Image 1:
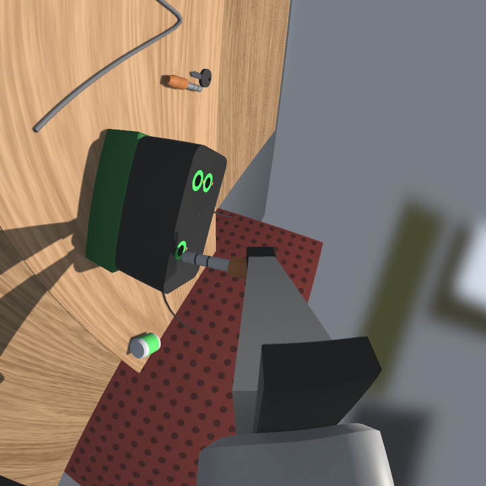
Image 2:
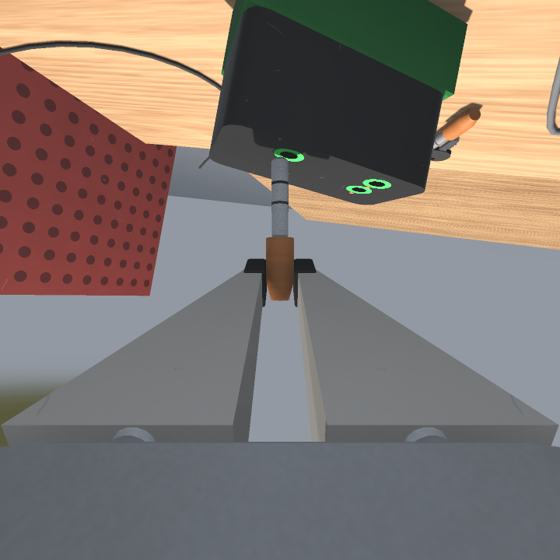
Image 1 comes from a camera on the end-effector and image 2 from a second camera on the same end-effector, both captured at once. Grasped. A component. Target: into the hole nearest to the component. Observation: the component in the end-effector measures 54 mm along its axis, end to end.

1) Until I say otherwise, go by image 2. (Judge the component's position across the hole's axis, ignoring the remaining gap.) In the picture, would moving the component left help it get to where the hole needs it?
No
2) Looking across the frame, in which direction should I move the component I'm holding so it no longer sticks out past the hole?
To the right.
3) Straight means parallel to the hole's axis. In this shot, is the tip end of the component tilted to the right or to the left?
It's tilted to the left.
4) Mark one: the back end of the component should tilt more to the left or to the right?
left
